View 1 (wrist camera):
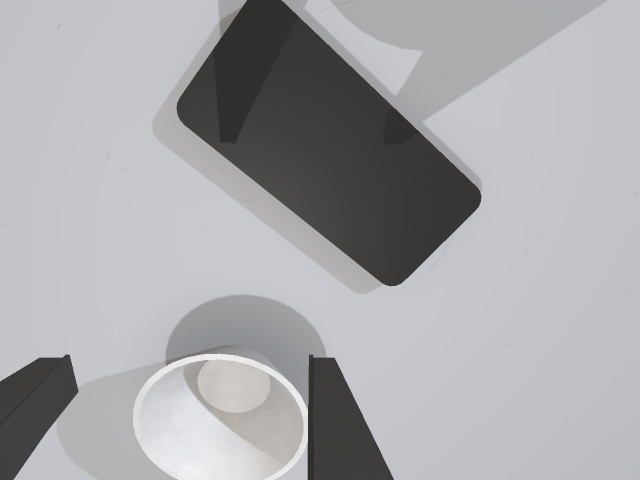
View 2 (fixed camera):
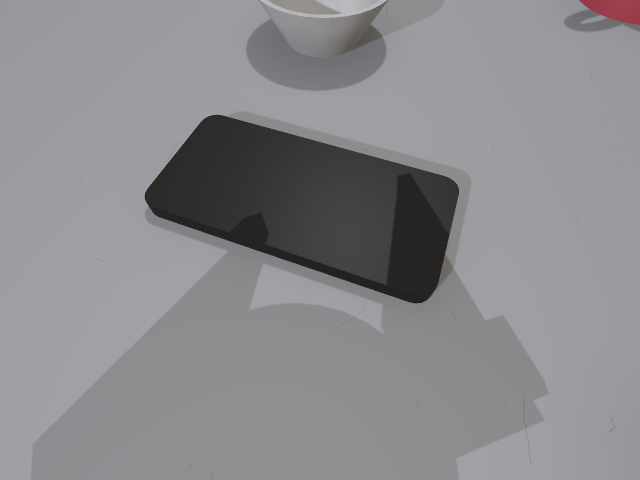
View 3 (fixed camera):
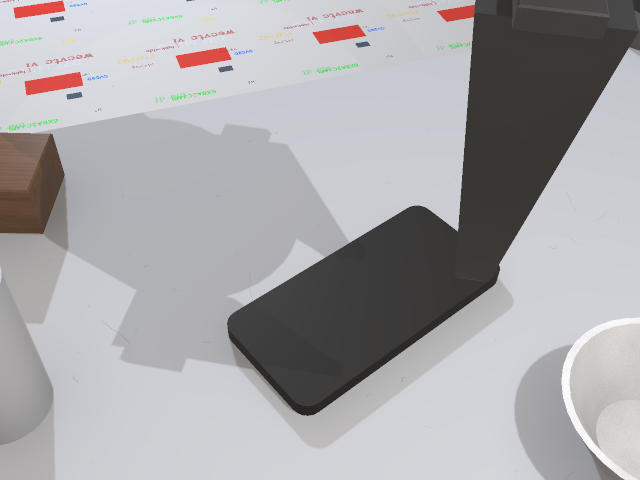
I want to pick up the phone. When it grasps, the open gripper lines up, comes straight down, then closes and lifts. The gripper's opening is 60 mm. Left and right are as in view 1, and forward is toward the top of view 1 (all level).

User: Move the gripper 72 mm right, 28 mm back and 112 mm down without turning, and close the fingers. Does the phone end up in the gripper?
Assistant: No.

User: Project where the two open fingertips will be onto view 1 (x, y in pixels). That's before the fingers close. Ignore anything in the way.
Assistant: (332, 279) and (440, 279)

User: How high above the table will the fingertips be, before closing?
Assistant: 7 mm

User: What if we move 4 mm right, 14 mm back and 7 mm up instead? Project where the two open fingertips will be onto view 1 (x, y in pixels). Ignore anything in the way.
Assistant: (87, 435) and (325, 434)

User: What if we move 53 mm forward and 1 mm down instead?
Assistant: (24, 165) and (306, 168)
